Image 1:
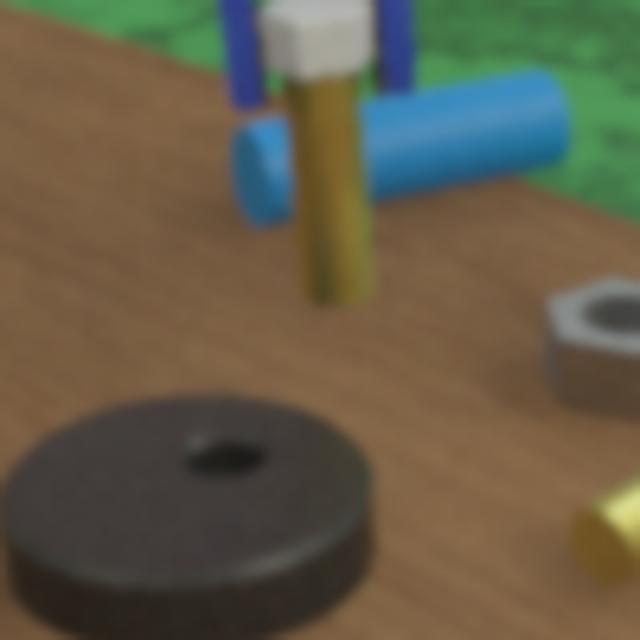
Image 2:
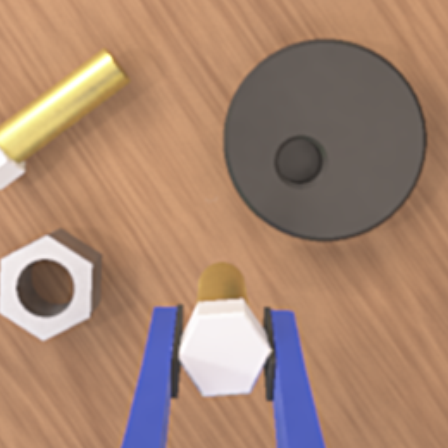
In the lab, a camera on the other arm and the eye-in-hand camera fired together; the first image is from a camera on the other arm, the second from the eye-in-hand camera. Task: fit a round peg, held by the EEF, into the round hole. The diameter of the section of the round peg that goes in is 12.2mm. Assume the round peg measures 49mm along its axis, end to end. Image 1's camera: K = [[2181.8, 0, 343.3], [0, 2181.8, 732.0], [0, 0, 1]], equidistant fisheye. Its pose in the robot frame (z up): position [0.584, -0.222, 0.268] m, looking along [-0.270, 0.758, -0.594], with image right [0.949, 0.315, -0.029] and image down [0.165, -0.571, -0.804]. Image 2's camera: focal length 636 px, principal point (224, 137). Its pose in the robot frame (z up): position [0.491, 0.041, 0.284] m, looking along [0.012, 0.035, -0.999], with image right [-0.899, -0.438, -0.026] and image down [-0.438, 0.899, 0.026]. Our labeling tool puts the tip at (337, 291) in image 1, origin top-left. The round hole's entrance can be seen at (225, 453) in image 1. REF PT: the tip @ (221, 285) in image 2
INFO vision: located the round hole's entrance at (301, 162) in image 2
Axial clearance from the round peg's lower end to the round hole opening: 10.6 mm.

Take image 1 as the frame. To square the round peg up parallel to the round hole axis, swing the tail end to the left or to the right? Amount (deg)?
2 deg right
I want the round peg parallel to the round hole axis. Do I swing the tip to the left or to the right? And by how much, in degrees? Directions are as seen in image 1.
2 deg left
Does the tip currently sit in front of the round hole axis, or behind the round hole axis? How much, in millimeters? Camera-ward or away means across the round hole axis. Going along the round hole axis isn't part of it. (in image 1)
33.3 mm behind
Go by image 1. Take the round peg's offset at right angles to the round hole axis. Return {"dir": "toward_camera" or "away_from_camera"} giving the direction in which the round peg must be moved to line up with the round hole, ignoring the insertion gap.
{"dir": "toward_camera"}
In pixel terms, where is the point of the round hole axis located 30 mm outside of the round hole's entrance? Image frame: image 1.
(213, 273)
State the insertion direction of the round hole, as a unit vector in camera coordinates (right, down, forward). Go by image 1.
[0.03, 0.80, 0.59]
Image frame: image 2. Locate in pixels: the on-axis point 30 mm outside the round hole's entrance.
(313, 170)
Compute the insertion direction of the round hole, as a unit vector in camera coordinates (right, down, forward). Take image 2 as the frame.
[0.03, -0.03, 1.00]
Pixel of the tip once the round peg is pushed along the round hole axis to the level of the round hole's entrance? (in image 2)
(223, 275)
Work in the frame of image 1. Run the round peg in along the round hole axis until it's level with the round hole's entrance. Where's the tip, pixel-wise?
(339, 350)
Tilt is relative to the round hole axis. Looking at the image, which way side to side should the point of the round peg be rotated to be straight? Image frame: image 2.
Right
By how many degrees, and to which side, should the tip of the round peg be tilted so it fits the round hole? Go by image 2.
2° to the right
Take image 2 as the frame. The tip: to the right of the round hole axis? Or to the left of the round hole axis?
left
